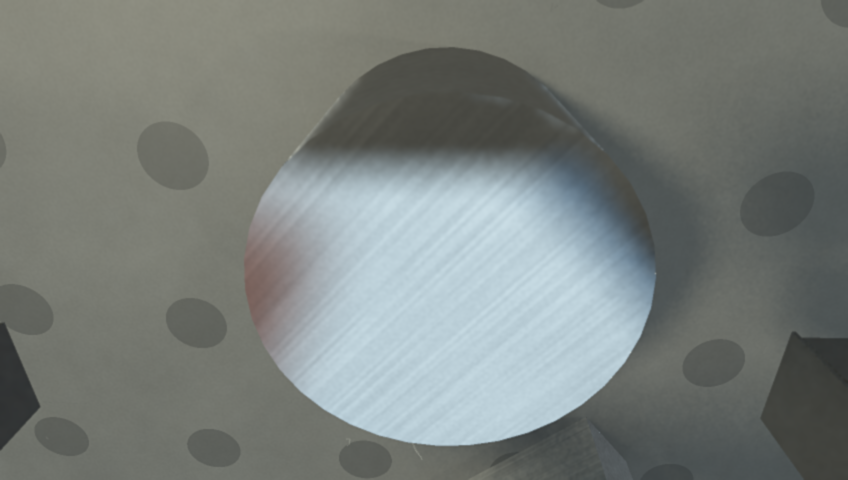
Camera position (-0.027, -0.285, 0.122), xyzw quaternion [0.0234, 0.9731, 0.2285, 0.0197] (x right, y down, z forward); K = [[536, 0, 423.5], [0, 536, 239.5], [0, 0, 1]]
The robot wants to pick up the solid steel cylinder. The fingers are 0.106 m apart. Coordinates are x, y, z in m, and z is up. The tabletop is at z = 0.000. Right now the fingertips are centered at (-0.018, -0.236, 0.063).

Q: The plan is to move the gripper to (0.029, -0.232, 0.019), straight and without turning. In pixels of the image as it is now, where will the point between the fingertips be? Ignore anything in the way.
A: (197, 258)

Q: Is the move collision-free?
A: No
